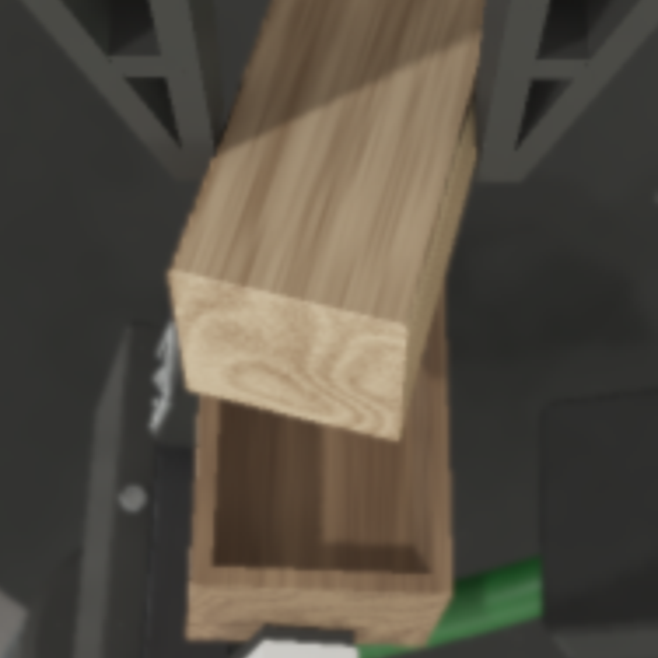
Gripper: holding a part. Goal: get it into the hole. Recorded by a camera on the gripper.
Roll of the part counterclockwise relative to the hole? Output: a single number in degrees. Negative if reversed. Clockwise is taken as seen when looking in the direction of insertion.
-14.8
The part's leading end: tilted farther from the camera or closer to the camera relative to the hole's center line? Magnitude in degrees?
1.3 degrees closer
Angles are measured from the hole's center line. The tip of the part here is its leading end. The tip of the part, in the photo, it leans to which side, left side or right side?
right
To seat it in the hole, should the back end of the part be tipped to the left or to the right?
right
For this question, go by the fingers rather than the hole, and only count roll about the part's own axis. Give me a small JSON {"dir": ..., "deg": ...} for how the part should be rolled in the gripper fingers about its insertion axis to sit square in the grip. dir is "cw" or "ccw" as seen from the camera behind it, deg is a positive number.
{"dir": "ccw", "deg": 14.7}
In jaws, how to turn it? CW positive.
-14.7°
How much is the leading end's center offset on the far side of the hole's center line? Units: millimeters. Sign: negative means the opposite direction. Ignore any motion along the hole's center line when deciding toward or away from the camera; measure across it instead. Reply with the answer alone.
7.5
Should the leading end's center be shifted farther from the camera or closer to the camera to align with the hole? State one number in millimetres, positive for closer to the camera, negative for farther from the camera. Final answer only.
7.5
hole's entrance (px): (325, 377)
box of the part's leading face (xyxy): [193, 61, 488, 438]
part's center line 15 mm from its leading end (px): (349, 166)
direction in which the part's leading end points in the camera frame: [-0.01, 0.53, 0.85]
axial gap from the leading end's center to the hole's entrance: 24.1 mm
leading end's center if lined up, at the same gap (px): (344, 293)
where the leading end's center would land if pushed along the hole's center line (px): (329, 324)
